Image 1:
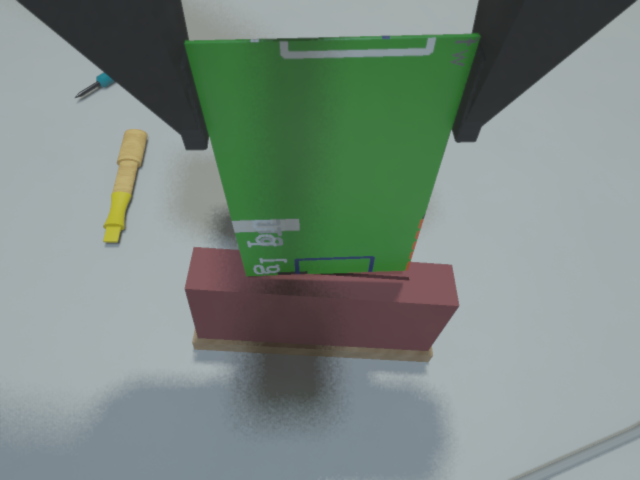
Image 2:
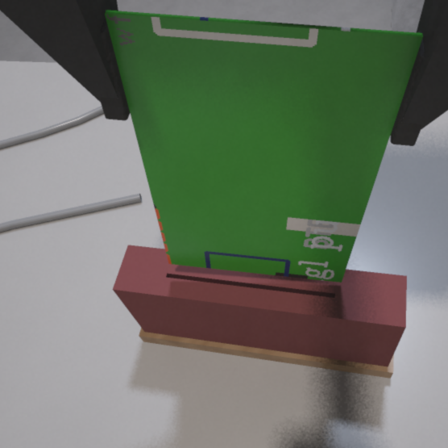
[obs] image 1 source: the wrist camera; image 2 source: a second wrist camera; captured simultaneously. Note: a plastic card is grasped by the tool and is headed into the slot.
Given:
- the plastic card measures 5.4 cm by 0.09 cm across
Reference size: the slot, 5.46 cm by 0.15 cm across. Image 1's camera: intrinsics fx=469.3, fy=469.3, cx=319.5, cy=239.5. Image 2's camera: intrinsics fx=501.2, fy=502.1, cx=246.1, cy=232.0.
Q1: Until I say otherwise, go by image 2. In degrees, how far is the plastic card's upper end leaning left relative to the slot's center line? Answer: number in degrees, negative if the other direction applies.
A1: -6

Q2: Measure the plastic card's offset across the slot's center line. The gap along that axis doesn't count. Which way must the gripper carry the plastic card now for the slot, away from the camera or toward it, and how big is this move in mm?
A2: Toward the camera, 2 mm.

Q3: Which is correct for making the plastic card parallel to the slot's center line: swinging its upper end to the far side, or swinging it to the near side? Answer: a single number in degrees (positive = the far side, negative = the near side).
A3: -1

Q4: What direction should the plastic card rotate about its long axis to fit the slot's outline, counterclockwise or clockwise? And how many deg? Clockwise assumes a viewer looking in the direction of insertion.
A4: Clockwise, 3°

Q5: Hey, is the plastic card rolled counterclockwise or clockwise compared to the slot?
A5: Counterclockwise
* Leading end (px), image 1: (327, 272)
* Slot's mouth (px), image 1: (331, 273)
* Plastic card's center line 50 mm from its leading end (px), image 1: (329, 171)
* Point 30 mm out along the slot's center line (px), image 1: (343, 219)
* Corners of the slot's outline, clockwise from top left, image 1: (255, 266), (406, 276), (407, 280), (254, 270)
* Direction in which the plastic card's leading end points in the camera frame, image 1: [0.00, 0.56, 0.83]
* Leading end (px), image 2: (254, 272)
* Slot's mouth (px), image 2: (248, 285)
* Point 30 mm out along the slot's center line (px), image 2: (237, 235)
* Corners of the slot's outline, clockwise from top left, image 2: (169, 273), (332, 293), (332, 297), (168, 277)
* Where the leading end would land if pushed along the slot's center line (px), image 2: (255, 278)
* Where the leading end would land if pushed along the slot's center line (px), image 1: (326, 279)
